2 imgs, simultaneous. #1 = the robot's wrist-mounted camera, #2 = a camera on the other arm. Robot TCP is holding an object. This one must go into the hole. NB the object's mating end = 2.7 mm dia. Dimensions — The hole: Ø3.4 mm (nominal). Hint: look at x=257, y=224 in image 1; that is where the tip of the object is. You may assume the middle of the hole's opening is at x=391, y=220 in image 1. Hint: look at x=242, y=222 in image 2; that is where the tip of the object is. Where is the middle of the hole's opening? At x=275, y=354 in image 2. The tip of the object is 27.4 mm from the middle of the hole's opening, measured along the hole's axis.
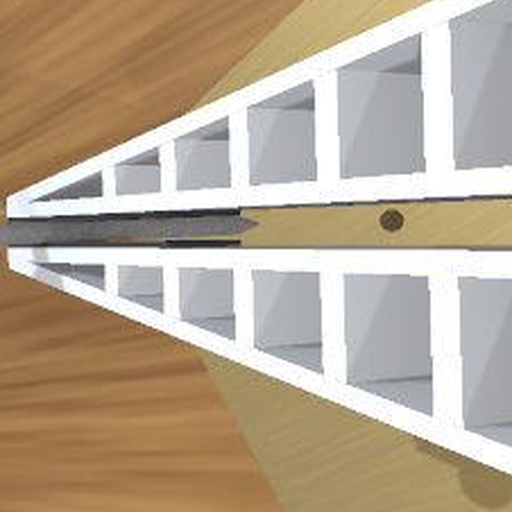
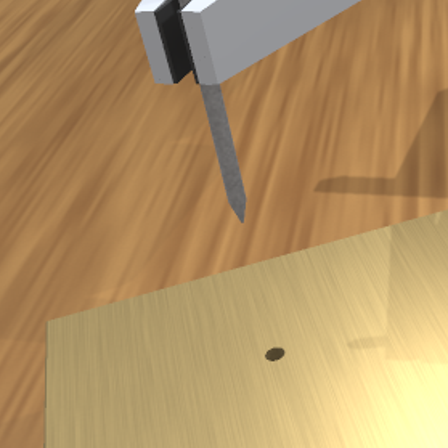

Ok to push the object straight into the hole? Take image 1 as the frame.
Yes. It's lined up and straight, so slide it straight in.
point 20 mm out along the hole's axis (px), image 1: x=295, y=223
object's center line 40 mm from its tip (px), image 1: x=19, y=233
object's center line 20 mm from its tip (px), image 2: x=215, y=108
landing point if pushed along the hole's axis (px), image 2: x=275, y=353
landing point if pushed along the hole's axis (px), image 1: x=393, y=220
